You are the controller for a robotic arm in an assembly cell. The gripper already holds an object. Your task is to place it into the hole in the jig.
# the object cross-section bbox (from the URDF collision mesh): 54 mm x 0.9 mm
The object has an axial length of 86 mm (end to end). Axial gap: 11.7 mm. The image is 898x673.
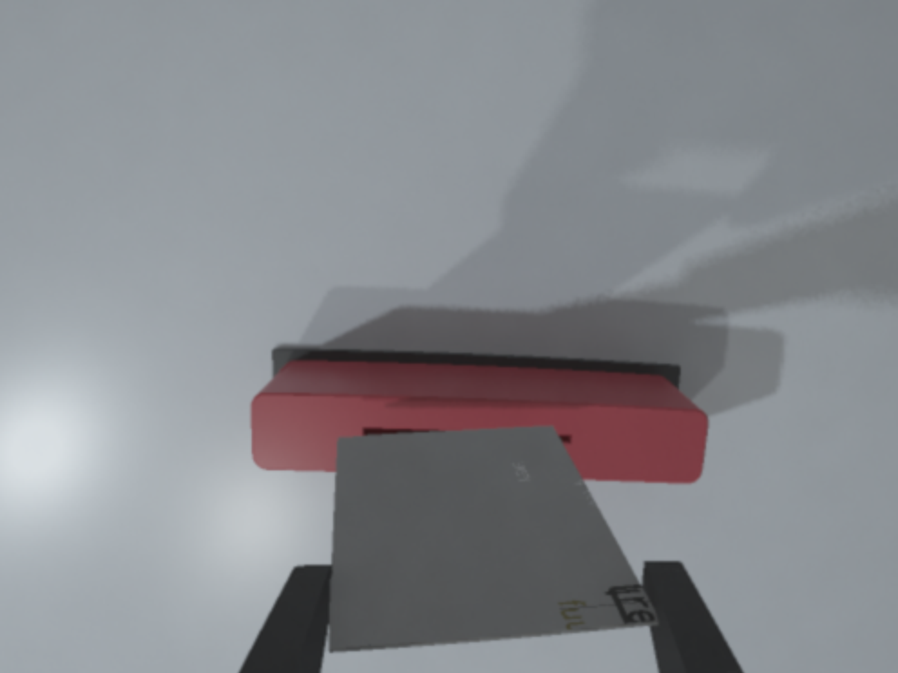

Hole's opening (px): [468, 435]
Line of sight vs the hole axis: 16 deg

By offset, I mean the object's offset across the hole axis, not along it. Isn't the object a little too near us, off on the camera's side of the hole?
Yes

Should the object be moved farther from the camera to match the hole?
Yes
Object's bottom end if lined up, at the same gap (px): [469, 447]

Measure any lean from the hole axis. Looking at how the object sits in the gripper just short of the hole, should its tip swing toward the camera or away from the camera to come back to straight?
Its tip should swing 7° away from the camera.

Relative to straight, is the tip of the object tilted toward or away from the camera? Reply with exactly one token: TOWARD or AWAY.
TOWARD
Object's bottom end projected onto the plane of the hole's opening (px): [446, 420]
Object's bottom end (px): [446, 432]
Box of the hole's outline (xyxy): [364, 428, 571, 443]
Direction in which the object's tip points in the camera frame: [-0.16, -0.46, 0.88]
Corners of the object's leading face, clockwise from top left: [343, 436], [547, 425], [547, 428], [343, 440]

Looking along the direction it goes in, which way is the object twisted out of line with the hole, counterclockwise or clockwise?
It's twisted 3° counterclockwise out of line.

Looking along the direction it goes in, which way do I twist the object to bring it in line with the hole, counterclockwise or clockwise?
Twist it 3° clockwise.
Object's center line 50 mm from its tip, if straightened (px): [445, 501]
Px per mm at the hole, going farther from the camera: 3.6

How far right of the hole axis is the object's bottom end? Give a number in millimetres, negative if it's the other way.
-5.6

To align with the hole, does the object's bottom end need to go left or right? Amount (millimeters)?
Right, 5.6 mm

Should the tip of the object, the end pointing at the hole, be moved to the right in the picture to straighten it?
Yes

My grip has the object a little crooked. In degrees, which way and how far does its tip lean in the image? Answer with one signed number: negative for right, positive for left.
5°
